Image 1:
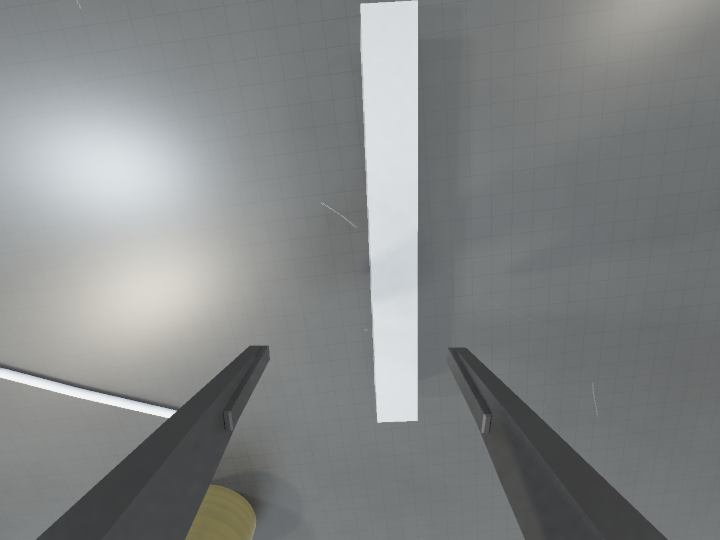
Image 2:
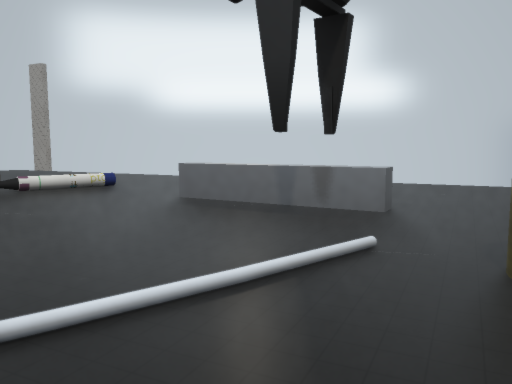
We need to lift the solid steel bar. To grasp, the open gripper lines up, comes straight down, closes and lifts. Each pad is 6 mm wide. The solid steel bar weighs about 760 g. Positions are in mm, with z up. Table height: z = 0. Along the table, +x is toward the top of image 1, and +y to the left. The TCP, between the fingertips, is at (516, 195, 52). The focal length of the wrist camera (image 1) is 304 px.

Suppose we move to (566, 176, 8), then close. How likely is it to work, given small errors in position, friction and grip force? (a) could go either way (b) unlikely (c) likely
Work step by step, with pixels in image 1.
Open fingertips: (329, 207) and (470, 209)
Their height above the table: 8 mm
Way in: clear.
The fingers overlap it by 21 mm from their tips.
Width at the pads: 19 mm
Once gripped, the pads press on it head-on.
Weight: about 760 g
Center of mass: (390, 243), 16 mm horizontally from the middle of where it's gripped
The pads can hold that.
Answer: c
